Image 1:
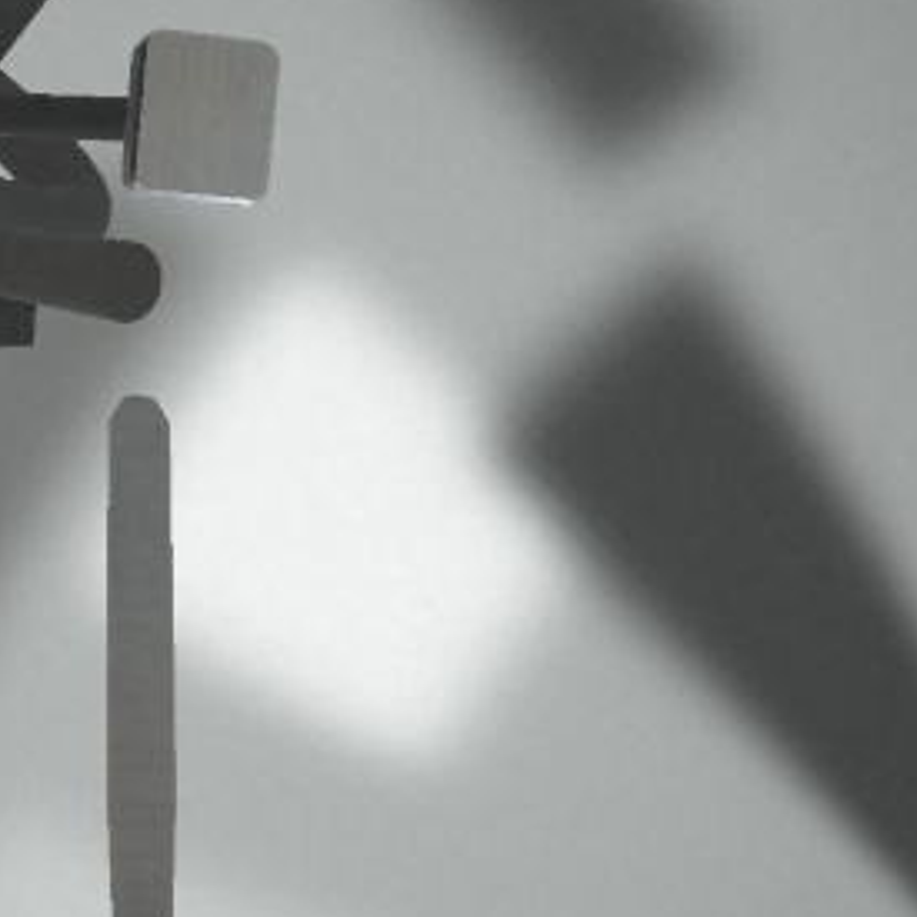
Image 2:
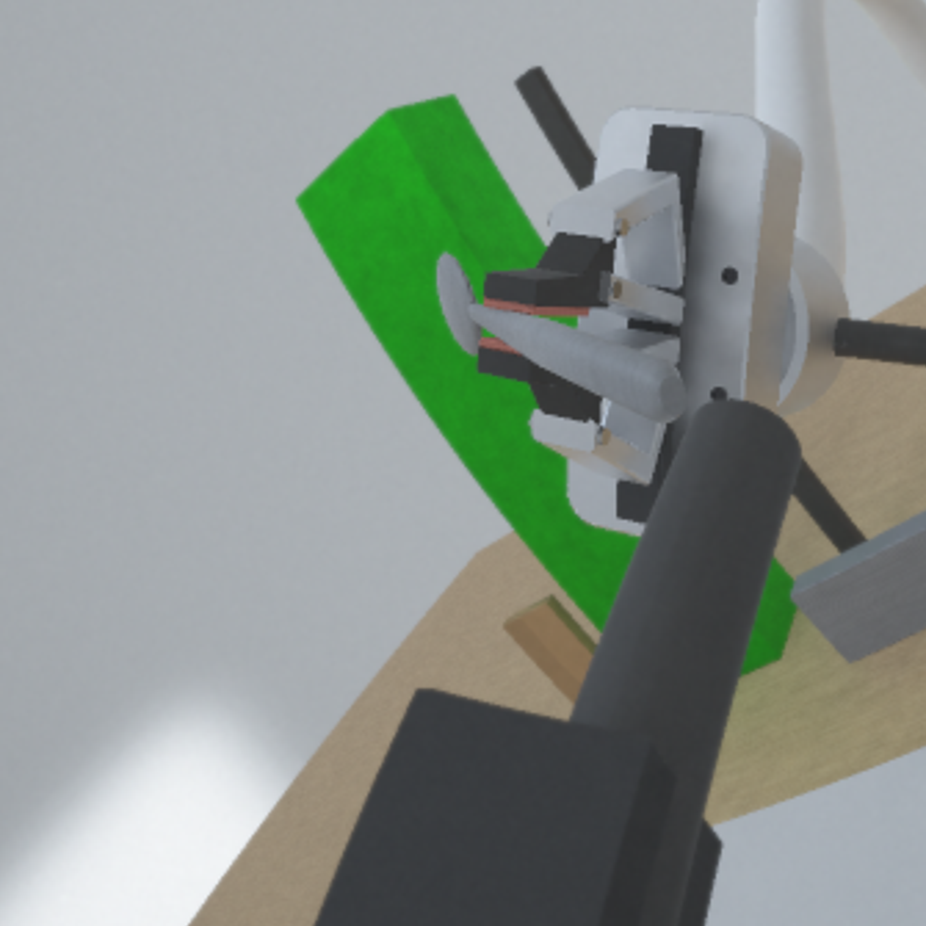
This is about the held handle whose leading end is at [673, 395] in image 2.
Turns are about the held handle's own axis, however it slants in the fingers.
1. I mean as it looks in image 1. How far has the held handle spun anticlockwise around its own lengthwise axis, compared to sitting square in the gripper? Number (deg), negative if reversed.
-21
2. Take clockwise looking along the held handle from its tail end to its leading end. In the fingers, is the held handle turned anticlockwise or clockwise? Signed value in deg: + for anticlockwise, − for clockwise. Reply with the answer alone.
-21
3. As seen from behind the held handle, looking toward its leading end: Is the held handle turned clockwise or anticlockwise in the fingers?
Clockwise
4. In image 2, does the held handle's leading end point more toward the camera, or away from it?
Toward
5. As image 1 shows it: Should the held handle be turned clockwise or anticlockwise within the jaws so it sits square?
Anticlockwise
